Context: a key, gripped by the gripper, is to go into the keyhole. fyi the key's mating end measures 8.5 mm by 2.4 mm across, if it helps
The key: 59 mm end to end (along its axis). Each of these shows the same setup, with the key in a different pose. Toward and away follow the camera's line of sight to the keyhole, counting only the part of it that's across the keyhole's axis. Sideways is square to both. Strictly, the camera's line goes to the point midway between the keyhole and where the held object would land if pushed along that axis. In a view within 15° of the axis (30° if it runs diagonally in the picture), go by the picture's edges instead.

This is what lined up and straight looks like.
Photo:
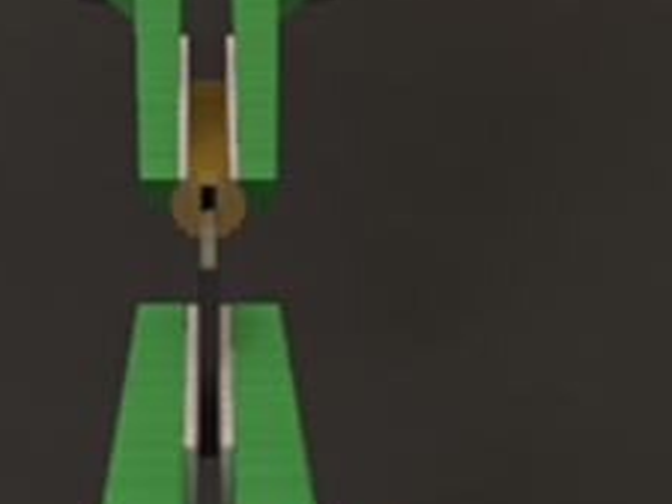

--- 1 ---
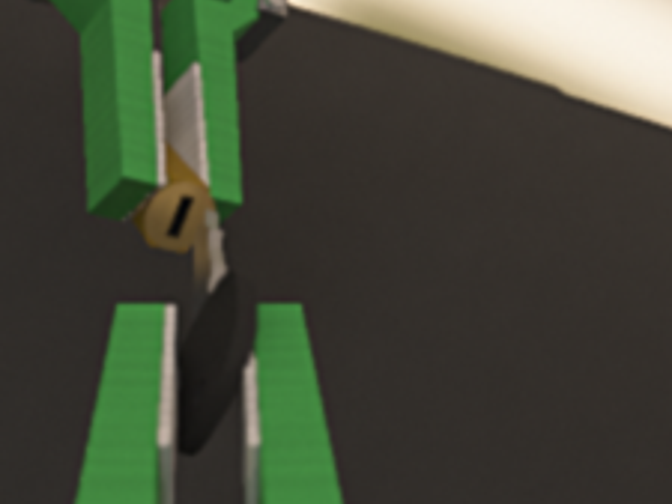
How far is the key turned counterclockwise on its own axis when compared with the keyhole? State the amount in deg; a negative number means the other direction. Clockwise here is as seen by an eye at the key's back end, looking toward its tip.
-1

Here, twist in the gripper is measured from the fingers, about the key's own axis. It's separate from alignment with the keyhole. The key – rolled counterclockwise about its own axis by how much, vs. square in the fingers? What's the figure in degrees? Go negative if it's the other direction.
-25

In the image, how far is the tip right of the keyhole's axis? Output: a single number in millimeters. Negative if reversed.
4

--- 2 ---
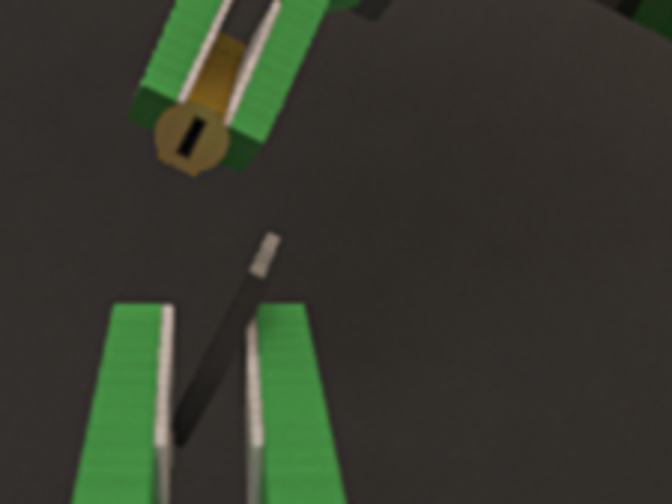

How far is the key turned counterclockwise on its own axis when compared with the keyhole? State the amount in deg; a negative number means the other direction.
2

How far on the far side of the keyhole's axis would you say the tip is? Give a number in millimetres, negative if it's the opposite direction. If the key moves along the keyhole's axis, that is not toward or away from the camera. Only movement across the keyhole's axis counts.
14

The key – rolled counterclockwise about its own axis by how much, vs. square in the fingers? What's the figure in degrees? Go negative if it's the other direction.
-24

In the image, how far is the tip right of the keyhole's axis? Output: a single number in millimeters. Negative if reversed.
19
